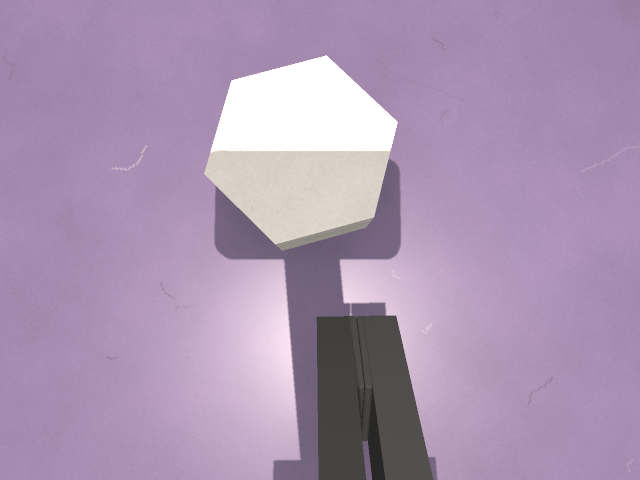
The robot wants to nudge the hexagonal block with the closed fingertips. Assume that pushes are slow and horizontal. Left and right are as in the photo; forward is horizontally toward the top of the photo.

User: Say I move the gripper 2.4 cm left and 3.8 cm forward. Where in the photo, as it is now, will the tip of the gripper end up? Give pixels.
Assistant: (273, 210)

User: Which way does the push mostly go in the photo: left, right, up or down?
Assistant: up

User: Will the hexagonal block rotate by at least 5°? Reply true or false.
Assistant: true
